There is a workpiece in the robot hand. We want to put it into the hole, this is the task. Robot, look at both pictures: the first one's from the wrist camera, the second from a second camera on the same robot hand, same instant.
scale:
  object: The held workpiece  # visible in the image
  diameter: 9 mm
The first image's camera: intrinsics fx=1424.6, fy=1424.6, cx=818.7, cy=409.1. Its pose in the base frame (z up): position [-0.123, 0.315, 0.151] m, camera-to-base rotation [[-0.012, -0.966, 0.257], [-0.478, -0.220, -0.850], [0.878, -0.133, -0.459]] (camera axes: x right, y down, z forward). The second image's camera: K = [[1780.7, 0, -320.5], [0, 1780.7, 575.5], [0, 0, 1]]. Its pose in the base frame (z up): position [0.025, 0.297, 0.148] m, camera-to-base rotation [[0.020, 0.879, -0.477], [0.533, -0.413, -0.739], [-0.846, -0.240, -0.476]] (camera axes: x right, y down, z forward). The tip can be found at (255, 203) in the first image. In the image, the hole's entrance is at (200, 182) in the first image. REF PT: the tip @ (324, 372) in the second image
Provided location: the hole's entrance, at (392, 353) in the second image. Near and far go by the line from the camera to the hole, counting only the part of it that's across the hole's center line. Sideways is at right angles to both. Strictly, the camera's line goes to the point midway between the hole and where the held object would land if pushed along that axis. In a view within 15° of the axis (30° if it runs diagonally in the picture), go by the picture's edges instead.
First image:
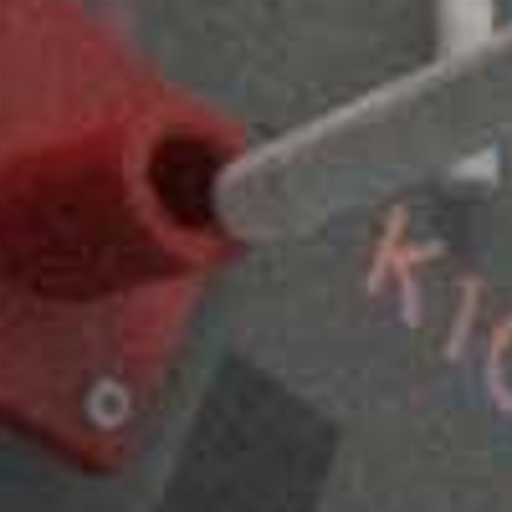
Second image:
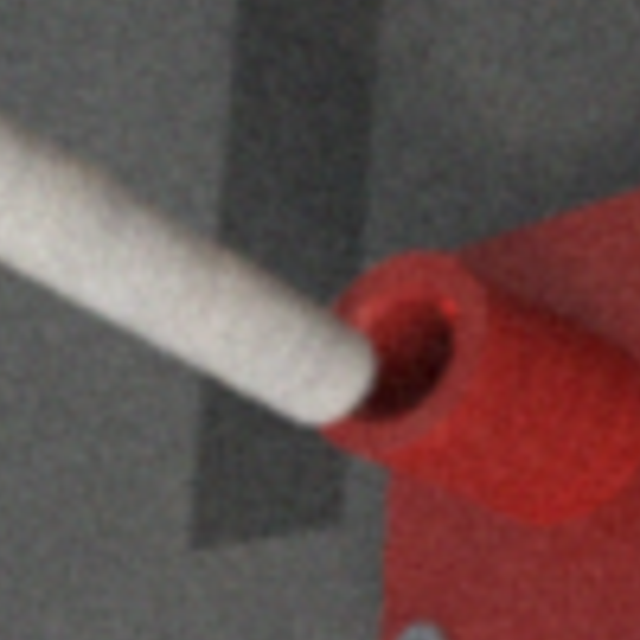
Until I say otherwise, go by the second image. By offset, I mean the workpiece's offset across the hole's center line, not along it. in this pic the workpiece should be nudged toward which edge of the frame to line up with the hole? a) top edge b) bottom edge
a
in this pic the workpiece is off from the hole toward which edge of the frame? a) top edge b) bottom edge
b
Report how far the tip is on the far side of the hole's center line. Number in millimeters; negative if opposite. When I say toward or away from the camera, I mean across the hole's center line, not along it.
4.0
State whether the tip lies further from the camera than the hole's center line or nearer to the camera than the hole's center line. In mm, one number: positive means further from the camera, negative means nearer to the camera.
4.0
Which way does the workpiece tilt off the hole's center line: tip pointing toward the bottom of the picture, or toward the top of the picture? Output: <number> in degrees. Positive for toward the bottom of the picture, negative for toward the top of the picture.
4.0
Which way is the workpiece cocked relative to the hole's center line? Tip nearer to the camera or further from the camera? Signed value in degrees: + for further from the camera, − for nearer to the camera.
6.3
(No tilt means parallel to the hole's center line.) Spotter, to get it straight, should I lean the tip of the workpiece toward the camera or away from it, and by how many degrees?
Toward the camera, 6.3°
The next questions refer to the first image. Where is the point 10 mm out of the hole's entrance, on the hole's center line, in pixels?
(267, 162)
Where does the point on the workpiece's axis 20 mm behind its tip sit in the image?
(375, 147)
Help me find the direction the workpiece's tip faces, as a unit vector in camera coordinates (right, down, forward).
[-0.81, 0.20, 0.55]
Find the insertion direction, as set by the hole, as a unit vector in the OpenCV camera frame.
[-0.88, 0.13, 0.46]
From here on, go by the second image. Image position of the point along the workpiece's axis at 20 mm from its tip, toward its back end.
(183, 291)
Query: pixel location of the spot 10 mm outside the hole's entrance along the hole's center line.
(312, 316)
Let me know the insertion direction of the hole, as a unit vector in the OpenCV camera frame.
[0.85, 0.24, 0.48]
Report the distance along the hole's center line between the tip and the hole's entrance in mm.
1.8 mm
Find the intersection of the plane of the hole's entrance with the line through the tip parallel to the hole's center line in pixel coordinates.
(338, 379)
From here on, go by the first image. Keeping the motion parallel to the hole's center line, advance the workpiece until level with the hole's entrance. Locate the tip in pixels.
(242, 206)
